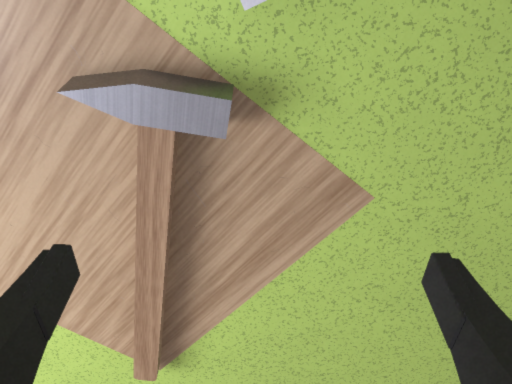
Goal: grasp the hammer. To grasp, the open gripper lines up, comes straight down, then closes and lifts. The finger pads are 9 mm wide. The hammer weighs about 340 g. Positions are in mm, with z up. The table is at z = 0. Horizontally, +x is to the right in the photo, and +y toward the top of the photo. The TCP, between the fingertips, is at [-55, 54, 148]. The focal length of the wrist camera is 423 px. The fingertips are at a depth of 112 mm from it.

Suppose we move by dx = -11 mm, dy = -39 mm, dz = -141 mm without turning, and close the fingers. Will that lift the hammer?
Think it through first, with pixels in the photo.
Open fingertips: [159, 139] and [315, 143]
Their height above the table: 7 mm
Way in: a finger hits the hammer at [150, 155].
Answer: No.
